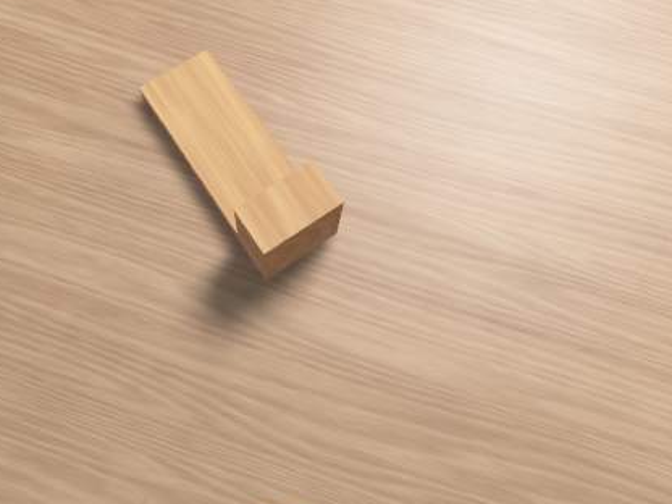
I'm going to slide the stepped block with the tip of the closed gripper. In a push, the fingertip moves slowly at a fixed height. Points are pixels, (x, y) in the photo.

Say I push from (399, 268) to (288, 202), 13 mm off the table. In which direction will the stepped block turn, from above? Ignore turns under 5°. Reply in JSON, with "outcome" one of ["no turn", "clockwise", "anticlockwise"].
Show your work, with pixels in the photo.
In the photo, it goes mostly left.
The center of mass is at (256, 182).
The push's line passes through the center of mass.
Pushing left, through the center of mass, slides it with almost no turn.
Answer: {"outcome": "no turn"}
